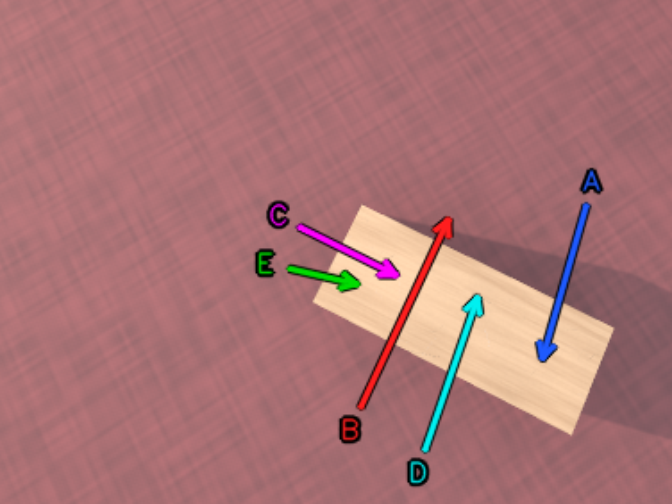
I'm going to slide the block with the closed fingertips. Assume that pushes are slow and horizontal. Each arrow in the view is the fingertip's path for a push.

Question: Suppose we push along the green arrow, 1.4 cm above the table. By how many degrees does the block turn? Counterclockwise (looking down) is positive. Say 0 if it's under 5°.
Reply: 0
